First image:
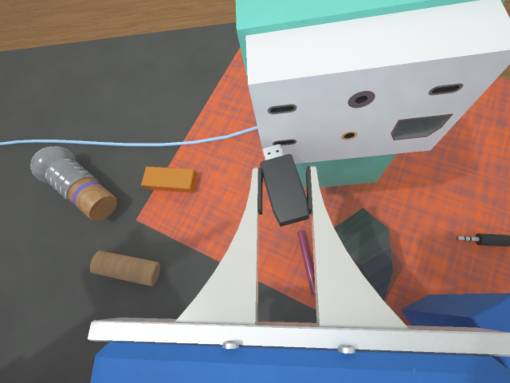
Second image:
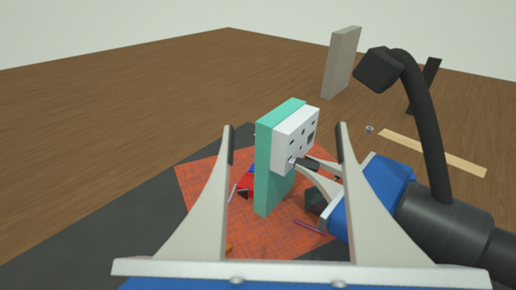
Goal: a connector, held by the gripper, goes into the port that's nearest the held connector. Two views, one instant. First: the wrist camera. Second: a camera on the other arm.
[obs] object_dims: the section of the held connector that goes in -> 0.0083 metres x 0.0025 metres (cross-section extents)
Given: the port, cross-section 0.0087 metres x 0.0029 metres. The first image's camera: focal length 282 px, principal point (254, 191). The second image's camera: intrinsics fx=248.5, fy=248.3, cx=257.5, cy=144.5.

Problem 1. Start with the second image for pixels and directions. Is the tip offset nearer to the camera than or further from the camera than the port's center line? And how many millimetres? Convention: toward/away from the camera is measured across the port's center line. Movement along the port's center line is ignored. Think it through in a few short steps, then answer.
The second image: tip at (289, 160), port at (289, 158)
The first image: tip at (271, 147), port at (284, 142)
Let g be the gap along the axis, d the offset away from the second image's camera, and s the offset downward in the second image
s ≈ 2.6 mm
In the second image it looks 0.6 mm out along the axis: 0.94 g + 0.34 d = 0.6
In the first image it looks -5.7 mm across the axis (right is positive): 0.75 d - 0.66 s = -5.7
Solving: g = 2.6 mm, d = -5.3 mm
Answer: 5.3 mm nearer

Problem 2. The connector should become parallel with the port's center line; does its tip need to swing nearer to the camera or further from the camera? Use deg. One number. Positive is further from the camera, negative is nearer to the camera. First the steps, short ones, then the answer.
If it were straight, the connector would be seen about 70° from end-on
It's seen about 77° from end-on
Its tail end leans 77 - 70 = 7° further from the camera, so its tip points nearer to the camera
Answer: 7

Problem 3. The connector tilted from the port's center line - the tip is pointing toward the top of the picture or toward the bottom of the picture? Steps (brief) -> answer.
Tip at (289, 160)
30 mm back along its center line: (314, 166)
If it were straight, that would be at (312, 170)
The difference has a component of 4.5 px toward the top of the picture
At about 0.9 px/mm, that's 4.5 / 0.9 = 5.0 mm
Its tail end leans asin(5.0 / 30) = 10° that way, so its tip points toward the bottom of the picture
Answer: down
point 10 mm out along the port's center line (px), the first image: (286, 163)
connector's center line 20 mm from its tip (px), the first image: (284, 188)
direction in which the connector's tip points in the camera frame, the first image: [-0.23, -0.88, 0.42]
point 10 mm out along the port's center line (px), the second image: (297, 161)
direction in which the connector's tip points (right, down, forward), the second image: [-0.91, -0.22, 0.35]
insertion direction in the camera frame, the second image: [-0.81, -0.35, 0.47]
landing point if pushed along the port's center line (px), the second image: (287, 159)
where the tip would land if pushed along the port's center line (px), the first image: (271, 142)
